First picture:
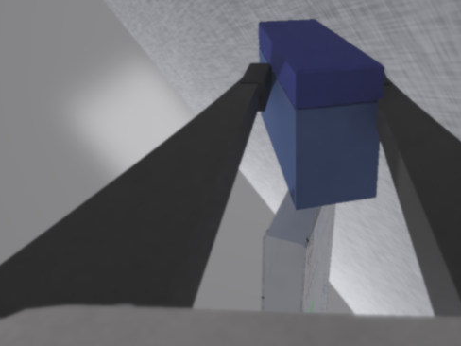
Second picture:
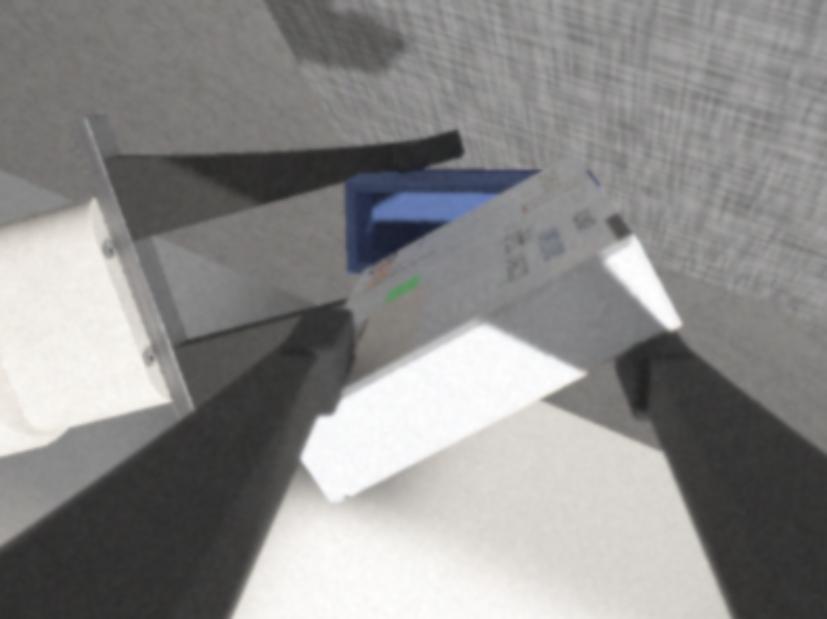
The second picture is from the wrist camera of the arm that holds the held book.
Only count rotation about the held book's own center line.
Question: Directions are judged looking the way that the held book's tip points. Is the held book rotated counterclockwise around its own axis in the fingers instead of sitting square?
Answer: Yes
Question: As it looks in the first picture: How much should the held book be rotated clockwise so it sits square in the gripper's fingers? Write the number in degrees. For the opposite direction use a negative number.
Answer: -30
